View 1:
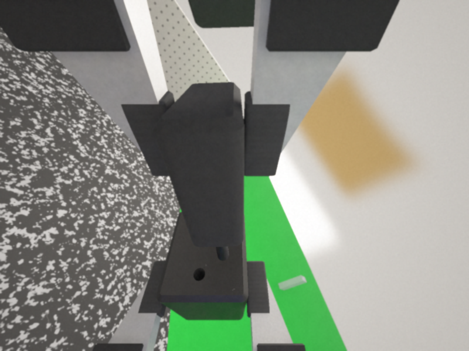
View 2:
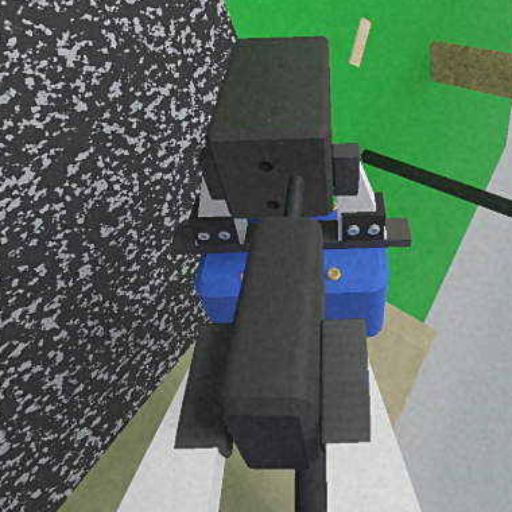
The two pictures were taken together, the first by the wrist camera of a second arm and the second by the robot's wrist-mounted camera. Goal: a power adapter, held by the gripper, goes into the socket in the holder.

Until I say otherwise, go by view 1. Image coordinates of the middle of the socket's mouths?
(202, 250)
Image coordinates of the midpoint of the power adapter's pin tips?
(224, 233)
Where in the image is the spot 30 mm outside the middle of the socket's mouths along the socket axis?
(190, 212)
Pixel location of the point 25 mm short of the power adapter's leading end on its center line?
(219, 191)
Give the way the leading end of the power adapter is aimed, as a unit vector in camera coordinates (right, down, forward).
[0.03, 0.78, 0.62]
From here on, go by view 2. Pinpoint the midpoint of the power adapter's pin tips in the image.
(299, 203)
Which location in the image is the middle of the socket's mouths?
(269, 187)
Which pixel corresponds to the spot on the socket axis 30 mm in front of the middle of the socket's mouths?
(256, 281)
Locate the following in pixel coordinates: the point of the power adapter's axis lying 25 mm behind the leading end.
(289, 284)
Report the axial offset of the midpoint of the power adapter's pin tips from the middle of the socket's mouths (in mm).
9
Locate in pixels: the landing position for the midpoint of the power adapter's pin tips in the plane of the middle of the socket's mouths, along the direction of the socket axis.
(300, 178)
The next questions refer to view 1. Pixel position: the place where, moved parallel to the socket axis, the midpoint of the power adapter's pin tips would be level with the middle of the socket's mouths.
(225, 243)
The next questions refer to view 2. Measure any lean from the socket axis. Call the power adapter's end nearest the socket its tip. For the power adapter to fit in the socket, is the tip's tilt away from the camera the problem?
Yes
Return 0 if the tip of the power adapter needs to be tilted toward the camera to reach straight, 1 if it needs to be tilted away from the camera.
0
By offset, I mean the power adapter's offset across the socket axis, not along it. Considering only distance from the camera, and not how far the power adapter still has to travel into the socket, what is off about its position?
It is too close to the camera
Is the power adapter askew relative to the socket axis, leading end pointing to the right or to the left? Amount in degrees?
3° right
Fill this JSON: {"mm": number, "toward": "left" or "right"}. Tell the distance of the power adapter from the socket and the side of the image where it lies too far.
{"mm": 9, "toward": "right"}
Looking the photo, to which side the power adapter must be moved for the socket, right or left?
Left
